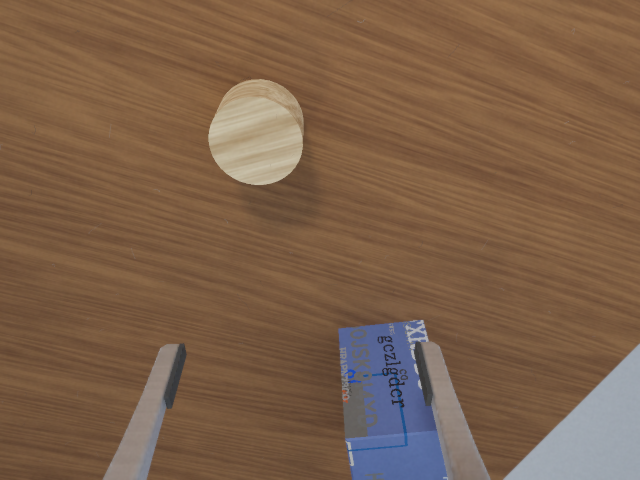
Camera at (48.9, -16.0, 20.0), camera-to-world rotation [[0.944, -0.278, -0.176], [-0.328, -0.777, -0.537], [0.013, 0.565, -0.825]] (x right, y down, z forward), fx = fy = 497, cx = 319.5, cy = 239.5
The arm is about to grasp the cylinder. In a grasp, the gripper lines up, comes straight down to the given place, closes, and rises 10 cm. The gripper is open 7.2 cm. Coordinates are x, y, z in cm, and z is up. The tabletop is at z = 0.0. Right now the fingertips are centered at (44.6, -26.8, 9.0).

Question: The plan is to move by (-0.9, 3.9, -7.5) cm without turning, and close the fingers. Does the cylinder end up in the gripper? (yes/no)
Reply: yes

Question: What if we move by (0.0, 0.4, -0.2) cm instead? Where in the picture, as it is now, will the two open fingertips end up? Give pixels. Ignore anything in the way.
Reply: (181, 336) and (410, 334)

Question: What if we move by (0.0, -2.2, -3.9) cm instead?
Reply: (232, 312) and (410, 311)

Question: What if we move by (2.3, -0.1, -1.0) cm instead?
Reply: (258, 310) and (480, 308)

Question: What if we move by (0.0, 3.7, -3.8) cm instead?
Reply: (158, 191) and (370, 190)

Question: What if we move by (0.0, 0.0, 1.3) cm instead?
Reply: (178, 380) and (423, 378)

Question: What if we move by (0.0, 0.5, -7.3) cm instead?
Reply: (215, 214) and (383, 213)
